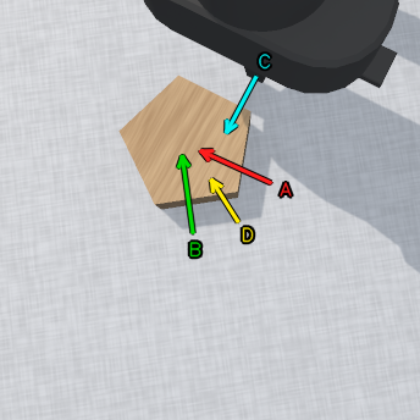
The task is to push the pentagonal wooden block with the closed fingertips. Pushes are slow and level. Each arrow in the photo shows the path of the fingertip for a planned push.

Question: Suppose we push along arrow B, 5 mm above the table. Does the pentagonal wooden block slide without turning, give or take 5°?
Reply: No
